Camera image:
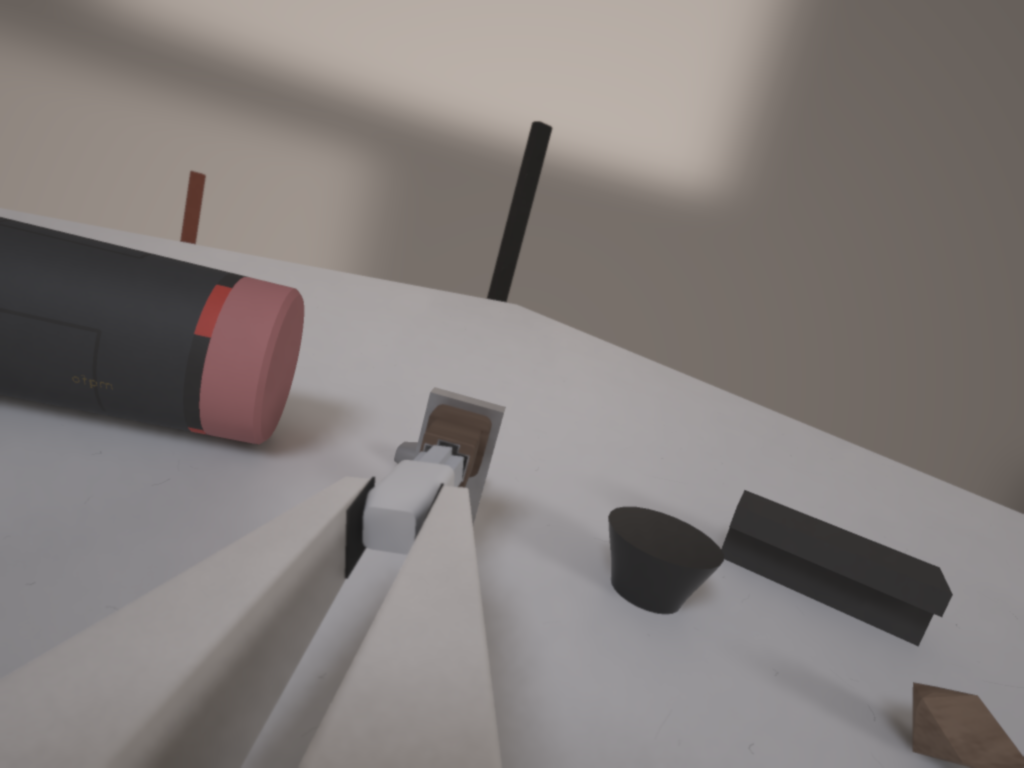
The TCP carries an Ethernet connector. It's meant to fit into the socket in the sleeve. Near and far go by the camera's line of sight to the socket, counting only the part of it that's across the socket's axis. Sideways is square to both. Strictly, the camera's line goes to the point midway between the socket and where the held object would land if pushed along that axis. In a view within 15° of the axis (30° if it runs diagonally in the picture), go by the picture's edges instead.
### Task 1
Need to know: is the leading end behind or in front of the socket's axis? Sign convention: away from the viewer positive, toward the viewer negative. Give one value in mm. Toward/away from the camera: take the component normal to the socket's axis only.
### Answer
-0.2
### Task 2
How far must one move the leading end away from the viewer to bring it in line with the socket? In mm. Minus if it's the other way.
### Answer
0.2
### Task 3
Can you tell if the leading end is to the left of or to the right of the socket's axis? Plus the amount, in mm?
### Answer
left, 0.1 mm
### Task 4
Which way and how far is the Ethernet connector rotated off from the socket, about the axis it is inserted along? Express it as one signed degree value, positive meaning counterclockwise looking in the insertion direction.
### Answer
+10°
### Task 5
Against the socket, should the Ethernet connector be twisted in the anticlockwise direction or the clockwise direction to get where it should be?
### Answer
clockwise
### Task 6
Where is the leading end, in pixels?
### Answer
(441, 465)
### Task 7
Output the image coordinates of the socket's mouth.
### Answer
(444, 462)
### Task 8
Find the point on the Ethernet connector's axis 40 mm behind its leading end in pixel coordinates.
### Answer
(390, 528)
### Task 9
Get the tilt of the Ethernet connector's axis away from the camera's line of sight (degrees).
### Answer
24 degrees
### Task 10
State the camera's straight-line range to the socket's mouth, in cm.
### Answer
17.0 cm
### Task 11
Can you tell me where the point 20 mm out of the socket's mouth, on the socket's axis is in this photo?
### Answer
(428, 490)
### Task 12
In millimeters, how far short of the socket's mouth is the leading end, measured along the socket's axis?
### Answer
3.1 mm
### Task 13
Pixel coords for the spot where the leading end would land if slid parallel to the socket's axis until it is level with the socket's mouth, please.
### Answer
(443, 461)
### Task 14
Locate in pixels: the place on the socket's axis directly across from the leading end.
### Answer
(441, 466)
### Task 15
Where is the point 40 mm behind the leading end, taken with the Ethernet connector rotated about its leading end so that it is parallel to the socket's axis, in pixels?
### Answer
(404, 532)
